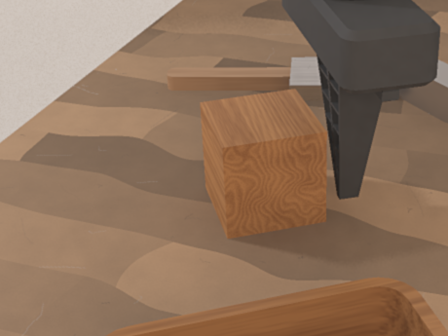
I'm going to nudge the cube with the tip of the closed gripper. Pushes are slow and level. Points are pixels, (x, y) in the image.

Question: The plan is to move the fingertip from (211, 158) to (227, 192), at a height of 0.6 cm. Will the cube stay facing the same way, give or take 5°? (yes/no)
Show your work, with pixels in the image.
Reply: In the image, it goes mostly down.
The center of mass is at (262, 161). Projected to the push's height, it's at (263, 195).
The push's line passes left of the center of mass.
Pushing down, left of the center of mass, turns it counterclockwise.
Answer: no
